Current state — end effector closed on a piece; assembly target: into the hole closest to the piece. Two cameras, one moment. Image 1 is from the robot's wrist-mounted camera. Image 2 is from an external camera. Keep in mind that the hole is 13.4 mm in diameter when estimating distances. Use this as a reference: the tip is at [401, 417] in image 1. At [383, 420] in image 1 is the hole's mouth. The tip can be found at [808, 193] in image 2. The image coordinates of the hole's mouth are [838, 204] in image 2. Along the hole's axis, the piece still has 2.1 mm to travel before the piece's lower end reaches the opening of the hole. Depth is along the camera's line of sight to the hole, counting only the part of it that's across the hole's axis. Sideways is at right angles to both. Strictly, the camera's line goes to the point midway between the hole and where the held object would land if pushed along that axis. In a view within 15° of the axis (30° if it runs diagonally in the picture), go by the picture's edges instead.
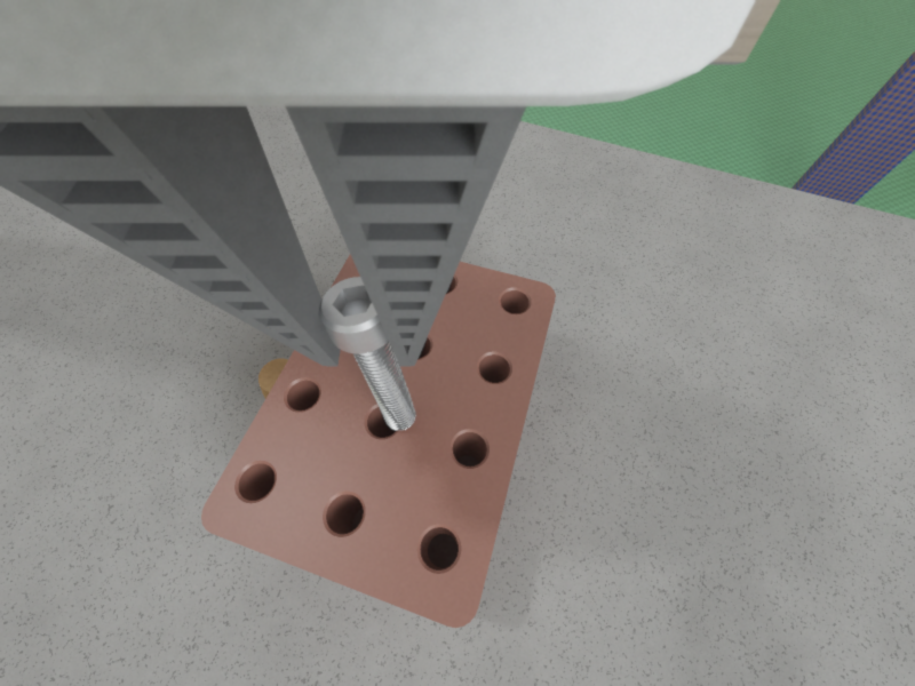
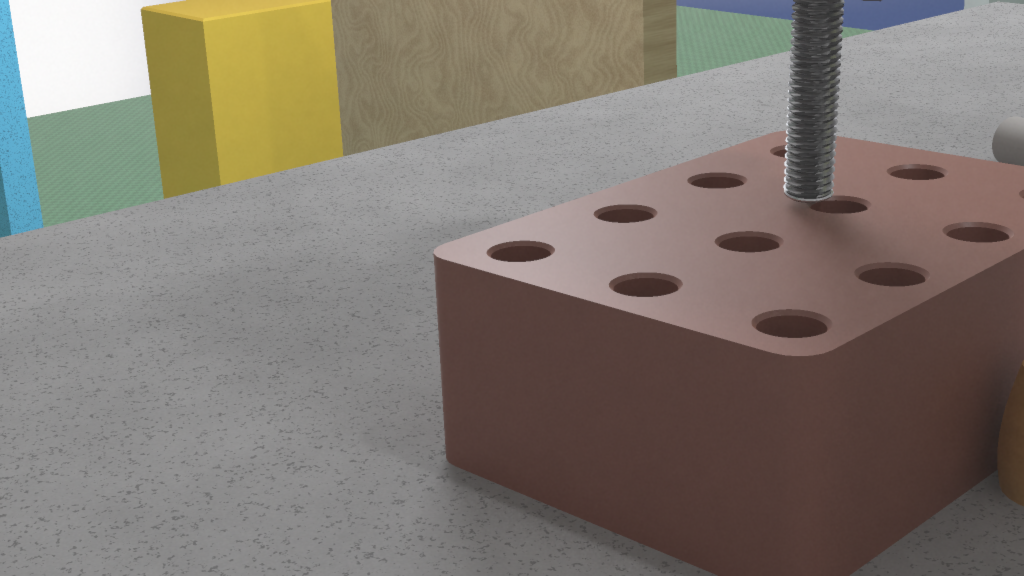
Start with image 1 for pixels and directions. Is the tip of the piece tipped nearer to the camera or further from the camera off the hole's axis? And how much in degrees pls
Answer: Nearer, 7°
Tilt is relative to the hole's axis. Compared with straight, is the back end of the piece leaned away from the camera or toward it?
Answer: Away from the camera
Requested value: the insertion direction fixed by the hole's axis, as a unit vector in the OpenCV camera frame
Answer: [0.00, 0.47, 0.88]
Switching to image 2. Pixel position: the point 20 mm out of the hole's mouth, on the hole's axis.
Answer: [841, 122]
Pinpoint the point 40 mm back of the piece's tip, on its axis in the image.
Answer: [816, 32]
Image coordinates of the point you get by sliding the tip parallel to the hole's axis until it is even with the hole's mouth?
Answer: [808, 202]
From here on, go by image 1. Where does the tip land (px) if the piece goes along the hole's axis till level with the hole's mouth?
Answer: [401, 418]
